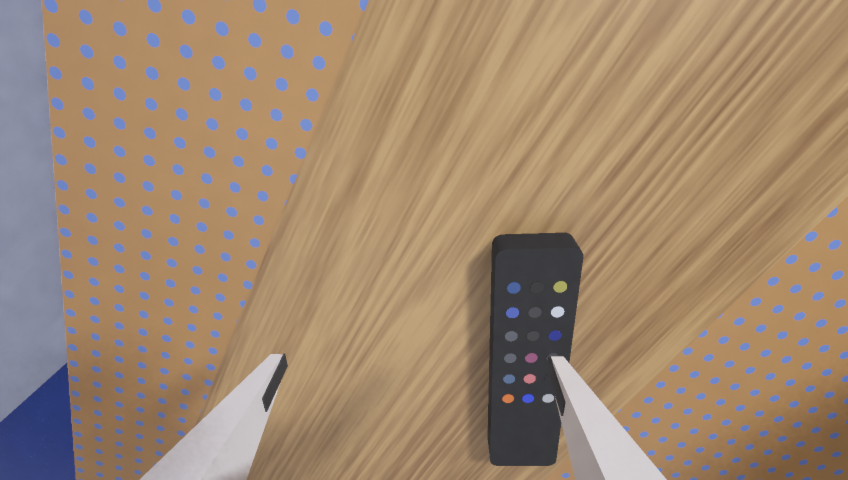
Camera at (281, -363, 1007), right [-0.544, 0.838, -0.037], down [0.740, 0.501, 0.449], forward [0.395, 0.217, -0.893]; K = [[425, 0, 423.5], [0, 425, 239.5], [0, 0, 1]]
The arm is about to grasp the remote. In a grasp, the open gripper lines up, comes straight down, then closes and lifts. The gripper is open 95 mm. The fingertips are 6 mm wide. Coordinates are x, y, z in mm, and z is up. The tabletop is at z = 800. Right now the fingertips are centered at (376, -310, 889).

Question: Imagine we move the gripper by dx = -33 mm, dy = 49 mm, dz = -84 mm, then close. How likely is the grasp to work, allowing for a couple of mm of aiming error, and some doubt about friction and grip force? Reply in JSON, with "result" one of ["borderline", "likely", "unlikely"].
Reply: {"result": "likely"}
